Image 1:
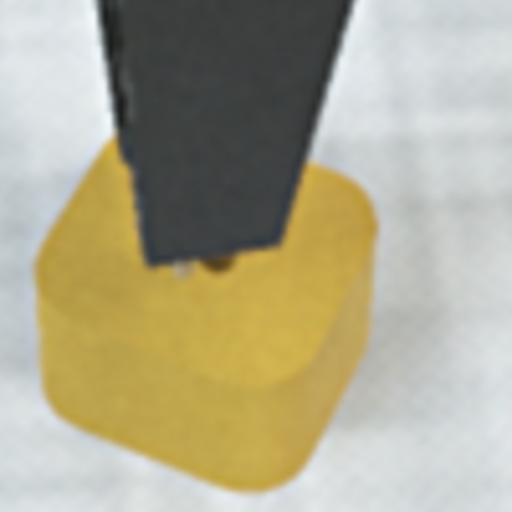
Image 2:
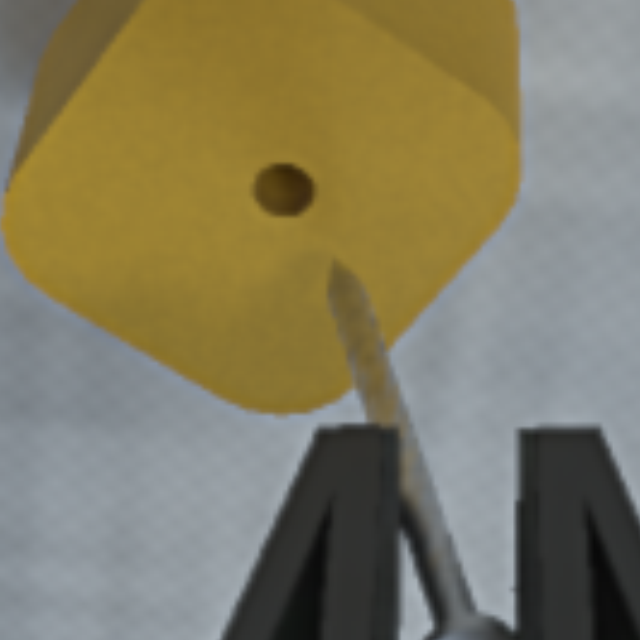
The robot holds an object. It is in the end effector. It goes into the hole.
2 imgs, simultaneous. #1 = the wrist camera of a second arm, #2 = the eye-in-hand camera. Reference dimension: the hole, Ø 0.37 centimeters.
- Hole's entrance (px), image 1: [218, 255]
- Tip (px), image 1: [182, 280]
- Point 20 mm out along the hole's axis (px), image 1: [220, 113]
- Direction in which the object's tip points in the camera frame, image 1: [-0.06, 0.56, 0.83]
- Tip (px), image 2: [335, 260]
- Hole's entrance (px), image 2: [284, 190]
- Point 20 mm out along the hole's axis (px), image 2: [262, 389]
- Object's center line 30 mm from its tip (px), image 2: [440, 574]
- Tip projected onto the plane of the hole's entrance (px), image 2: [336, 247]
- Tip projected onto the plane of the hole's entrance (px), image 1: [182, 290]
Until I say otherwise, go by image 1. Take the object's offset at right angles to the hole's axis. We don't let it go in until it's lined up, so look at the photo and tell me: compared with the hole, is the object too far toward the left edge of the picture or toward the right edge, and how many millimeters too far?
Toward the left edge, 3 mm
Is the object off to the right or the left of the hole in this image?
The left
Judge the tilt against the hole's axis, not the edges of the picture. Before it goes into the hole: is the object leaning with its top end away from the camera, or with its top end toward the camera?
toward
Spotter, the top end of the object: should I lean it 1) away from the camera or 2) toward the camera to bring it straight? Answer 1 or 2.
1
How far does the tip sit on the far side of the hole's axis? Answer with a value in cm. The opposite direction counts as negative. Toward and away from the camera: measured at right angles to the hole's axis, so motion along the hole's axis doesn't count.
-0.4
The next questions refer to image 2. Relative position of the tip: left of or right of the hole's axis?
Right
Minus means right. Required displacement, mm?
3 mm
